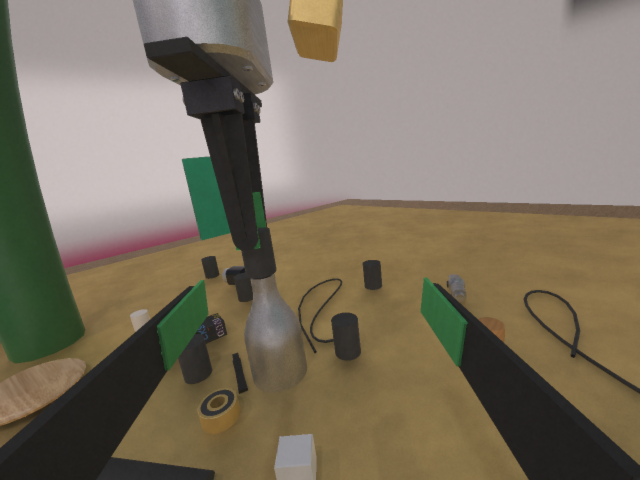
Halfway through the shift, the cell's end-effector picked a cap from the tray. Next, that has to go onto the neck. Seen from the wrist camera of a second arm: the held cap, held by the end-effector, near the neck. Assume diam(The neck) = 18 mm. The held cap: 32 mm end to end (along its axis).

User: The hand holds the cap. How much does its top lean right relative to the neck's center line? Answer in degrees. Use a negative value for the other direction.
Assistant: 0

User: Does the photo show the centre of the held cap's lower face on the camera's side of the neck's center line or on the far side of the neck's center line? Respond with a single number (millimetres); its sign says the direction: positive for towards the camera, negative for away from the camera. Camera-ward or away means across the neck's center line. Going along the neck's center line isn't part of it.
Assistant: 0

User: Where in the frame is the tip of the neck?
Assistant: (262, 274)

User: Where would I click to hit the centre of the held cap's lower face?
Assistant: (261, 272)

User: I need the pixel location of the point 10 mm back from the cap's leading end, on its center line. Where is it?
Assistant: (259, 260)

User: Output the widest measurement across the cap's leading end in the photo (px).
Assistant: 31

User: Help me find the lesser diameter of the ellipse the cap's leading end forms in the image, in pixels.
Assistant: 10

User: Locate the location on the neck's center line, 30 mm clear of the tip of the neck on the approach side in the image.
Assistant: (254, 235)

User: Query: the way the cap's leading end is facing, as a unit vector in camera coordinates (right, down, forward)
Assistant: [0.12, 0.96, 0.25]

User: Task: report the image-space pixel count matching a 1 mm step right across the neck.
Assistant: 1.4

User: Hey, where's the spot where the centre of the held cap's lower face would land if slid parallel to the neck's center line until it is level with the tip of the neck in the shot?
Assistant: (261, 274)

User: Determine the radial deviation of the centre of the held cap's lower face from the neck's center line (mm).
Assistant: 0
